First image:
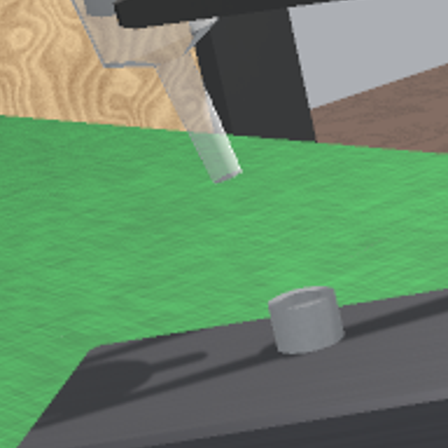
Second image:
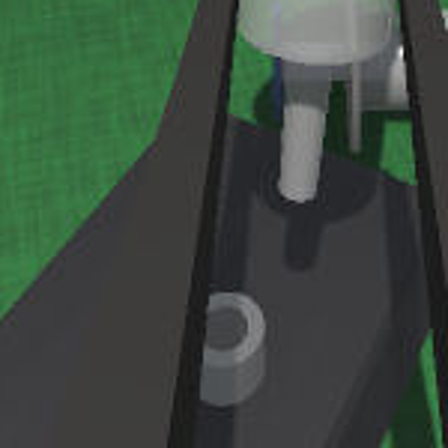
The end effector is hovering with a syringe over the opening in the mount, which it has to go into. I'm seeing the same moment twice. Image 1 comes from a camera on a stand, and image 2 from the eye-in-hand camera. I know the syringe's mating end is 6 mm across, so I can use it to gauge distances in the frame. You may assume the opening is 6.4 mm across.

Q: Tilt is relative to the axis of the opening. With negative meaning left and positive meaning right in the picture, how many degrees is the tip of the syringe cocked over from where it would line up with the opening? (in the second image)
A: -6°
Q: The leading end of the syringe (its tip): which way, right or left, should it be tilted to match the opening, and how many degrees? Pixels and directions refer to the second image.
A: Right, 6°
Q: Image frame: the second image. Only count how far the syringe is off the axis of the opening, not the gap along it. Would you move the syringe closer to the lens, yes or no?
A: Yes
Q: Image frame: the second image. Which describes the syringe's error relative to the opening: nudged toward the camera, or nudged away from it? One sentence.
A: It's nudged away from the camera.
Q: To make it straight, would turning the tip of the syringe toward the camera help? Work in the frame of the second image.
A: No
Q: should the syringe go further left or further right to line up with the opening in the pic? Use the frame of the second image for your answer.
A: further left
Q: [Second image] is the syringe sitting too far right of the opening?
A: yes
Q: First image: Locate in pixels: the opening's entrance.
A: (301, 297)
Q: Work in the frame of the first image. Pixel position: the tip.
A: (227, 176)
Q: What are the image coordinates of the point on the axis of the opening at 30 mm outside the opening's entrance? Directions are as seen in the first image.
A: (259, 111)
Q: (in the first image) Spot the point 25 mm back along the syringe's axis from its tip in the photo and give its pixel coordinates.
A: (157, 30)
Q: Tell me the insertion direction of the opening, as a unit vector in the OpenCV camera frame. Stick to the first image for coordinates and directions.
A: [0.17, 0.94, 0.29]
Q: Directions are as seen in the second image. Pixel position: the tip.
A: (297, 189)
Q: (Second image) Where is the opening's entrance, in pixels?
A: (224, 328)
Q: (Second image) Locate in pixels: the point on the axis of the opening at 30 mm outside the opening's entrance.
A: (215, 155)
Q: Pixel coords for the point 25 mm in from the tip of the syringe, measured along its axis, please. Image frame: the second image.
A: (314, 11)
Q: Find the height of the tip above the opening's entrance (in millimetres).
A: 19.5 mm
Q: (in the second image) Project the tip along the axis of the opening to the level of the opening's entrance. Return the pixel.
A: (298, 295)
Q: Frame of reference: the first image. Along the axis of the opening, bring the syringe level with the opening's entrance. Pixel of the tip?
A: (254, 293)
